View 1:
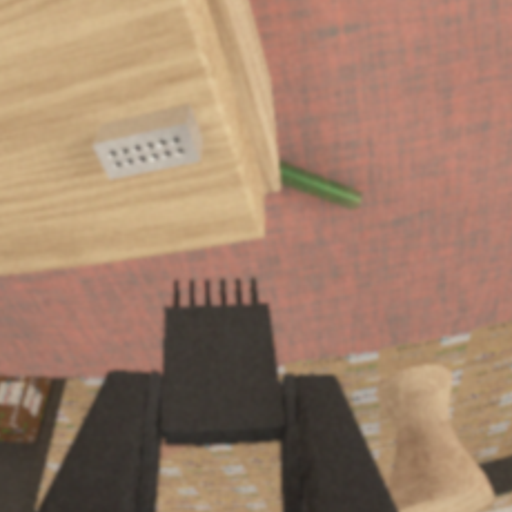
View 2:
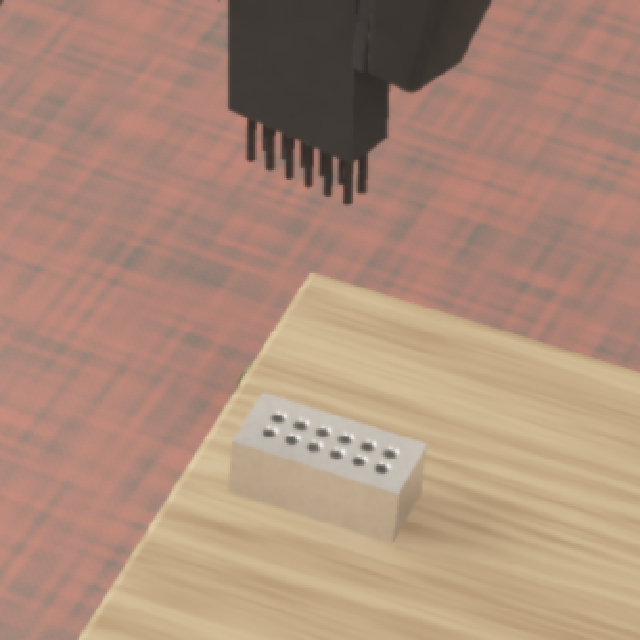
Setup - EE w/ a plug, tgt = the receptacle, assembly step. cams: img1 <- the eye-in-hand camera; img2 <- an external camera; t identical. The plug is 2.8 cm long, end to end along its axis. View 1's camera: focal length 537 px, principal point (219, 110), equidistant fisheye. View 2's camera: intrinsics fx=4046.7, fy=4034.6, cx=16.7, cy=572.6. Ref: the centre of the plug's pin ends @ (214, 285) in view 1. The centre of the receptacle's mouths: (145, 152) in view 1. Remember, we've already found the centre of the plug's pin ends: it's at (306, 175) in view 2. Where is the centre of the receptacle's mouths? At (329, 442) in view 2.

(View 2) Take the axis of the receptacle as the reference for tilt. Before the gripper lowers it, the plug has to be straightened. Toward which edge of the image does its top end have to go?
Right
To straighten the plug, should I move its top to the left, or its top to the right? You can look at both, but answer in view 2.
Top to the right
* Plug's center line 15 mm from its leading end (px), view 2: (308, 55)
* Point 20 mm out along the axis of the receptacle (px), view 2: (345, 298)
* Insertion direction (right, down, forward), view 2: [-0.02, 0.71, 0.70]
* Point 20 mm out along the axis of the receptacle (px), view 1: (127, 225)
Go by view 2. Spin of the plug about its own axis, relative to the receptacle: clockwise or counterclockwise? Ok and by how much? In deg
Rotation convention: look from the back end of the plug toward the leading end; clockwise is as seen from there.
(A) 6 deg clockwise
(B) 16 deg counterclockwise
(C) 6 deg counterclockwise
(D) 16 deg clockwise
D
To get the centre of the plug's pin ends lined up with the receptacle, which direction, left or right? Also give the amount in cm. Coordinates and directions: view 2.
0.52 cm right
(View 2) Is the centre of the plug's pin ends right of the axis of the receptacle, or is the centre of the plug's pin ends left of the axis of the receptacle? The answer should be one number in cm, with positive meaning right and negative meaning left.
-0.52
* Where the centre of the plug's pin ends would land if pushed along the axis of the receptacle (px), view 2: (291, 332)
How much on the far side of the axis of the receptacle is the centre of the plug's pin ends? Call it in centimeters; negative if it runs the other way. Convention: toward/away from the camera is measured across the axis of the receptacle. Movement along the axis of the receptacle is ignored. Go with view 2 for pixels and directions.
1.71
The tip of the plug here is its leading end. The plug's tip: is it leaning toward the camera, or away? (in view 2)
toward
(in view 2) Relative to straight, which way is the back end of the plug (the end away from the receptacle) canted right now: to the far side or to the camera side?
Far side
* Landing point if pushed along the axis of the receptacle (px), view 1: (219, 201)
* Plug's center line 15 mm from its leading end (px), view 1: (219, 361)
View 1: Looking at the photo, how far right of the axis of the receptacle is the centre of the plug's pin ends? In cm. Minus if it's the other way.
1.54
